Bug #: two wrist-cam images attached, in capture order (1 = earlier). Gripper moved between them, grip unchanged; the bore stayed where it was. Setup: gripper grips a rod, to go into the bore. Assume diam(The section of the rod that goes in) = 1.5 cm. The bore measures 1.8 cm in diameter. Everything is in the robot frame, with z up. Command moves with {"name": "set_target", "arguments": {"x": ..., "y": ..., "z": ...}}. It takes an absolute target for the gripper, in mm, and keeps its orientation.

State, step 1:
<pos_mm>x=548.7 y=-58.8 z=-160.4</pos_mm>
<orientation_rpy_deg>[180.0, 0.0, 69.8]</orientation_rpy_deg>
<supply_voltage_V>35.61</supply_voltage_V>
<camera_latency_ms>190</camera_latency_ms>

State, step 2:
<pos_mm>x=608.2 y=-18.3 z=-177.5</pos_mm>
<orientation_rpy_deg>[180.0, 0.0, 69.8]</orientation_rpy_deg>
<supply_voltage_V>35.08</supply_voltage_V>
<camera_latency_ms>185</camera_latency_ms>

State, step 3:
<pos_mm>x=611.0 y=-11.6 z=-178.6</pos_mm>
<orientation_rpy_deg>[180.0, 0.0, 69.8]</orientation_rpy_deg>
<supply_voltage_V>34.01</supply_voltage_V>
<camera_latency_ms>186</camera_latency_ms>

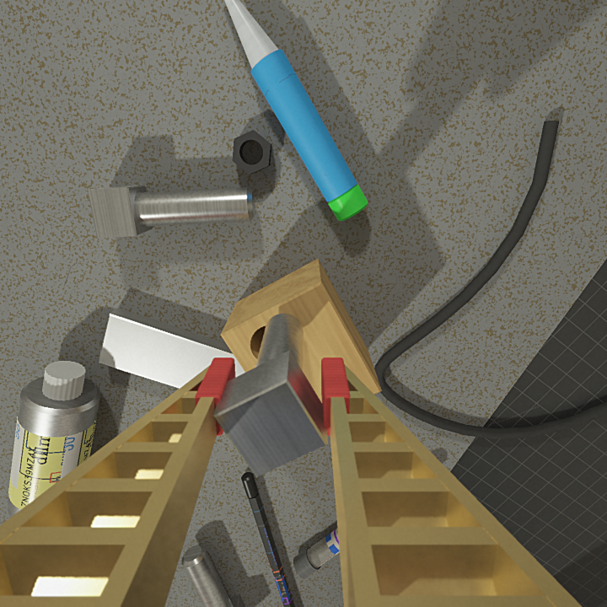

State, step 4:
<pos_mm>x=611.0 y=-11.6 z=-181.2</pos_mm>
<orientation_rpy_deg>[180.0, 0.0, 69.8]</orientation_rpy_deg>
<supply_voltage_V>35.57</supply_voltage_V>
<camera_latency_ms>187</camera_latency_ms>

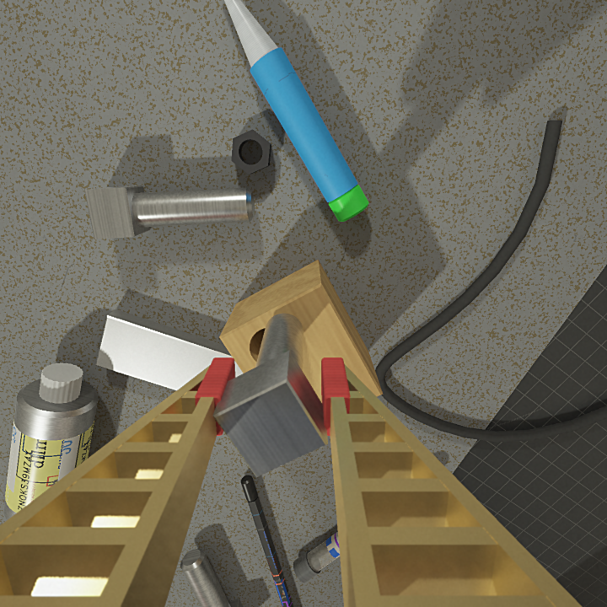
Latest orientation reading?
[180.0, 0.0, 69.8]
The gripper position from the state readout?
x=611.0 y=-11.6 z=-181.2
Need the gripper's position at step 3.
x=611.0 y=-11.6 z=-178.6
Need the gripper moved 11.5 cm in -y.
{"name": "set_target", "arguments": {"x": 611.0, "y": -126.6, "z": -181.2}}
